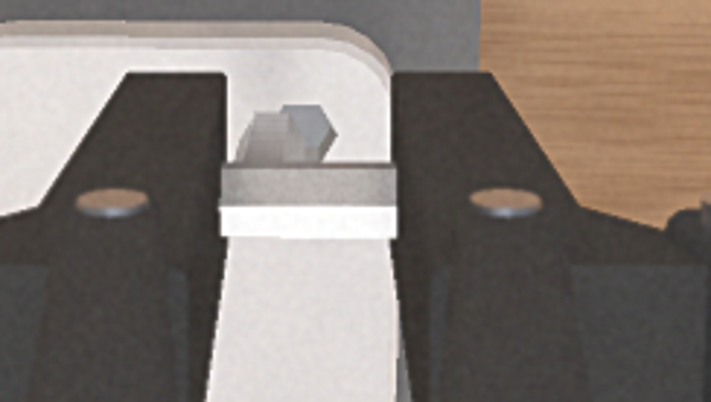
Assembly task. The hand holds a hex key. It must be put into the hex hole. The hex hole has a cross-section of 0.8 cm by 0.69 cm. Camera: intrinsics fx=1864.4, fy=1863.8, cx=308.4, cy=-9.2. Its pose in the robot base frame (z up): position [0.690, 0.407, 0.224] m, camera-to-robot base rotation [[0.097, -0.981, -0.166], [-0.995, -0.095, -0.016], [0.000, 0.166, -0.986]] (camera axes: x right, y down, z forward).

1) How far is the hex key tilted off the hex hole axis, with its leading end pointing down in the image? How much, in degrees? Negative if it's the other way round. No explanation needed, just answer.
5
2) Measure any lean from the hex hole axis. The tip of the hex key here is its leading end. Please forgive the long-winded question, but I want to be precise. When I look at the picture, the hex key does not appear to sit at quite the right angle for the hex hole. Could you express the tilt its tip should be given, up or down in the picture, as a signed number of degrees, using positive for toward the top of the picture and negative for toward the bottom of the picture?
+5°
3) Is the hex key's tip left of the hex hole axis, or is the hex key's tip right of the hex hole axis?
Left
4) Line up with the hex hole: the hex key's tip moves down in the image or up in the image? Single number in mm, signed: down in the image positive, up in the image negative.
0.5
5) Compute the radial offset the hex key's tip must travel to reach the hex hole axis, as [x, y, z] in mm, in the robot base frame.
[-0.2, -3.2, 0.0]
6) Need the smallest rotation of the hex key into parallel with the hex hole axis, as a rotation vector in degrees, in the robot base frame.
[1, -5, 0]
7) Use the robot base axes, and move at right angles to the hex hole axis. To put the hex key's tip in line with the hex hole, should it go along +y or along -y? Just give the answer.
-y
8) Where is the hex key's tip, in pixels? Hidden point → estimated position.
(272, 139)
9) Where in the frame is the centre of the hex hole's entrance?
(301, 135)
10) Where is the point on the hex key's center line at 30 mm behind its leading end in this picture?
(263, 190)
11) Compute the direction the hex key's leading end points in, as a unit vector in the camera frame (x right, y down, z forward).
[0.01, -0.08, 1.00]
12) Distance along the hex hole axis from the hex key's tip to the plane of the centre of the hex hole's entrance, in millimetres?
Unclear when looking along the axis: about 0 to 19 mm. A look from the side would help.
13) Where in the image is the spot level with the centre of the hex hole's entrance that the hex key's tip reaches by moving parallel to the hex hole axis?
(273, 131)
